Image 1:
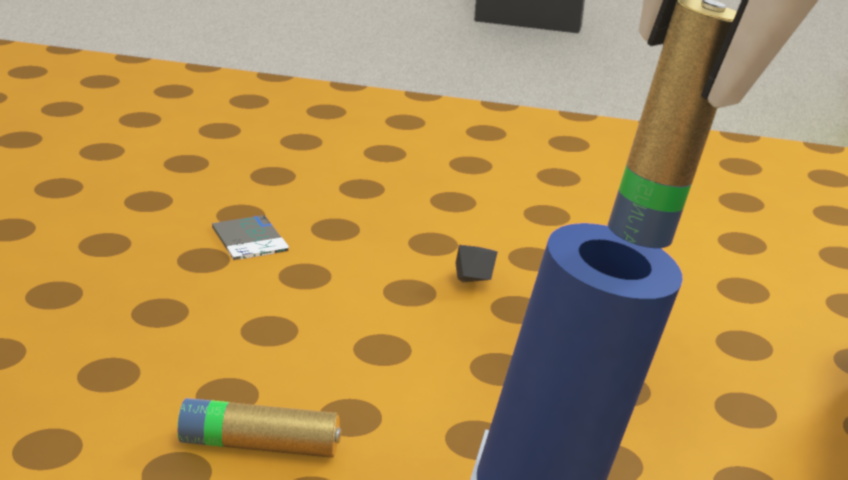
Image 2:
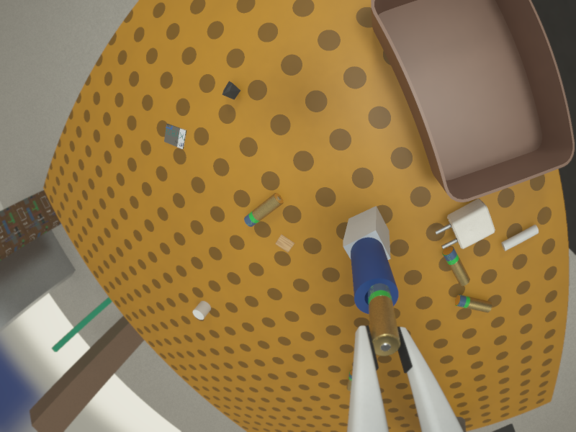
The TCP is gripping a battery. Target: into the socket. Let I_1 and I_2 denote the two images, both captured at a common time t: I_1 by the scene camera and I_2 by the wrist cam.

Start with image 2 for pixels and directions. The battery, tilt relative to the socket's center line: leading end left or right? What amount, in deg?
2° right
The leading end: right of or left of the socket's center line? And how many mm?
2.1 mm right
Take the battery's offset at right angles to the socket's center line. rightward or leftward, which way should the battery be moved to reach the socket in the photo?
leftward
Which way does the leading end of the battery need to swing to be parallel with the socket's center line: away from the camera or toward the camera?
toward
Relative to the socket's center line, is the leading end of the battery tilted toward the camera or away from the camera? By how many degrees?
5° away
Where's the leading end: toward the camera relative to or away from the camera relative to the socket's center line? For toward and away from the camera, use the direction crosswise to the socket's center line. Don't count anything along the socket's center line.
toward
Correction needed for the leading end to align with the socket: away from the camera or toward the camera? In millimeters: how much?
6.4 mm away
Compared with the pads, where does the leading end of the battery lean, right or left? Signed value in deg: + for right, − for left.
15
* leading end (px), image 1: (639, 234)
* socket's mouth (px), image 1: (615, 259)
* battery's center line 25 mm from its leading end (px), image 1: (674, 126)
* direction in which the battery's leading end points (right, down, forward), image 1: [-0.22, 0.89, 0.41]
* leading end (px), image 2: (379, 292)
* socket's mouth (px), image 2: (376, 297)
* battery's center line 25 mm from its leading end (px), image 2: (382, 316)
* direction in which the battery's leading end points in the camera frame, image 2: [0.22, -0.26, 0.94]
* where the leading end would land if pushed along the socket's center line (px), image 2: (378, 288)
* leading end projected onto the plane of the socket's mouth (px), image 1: (633, 251)
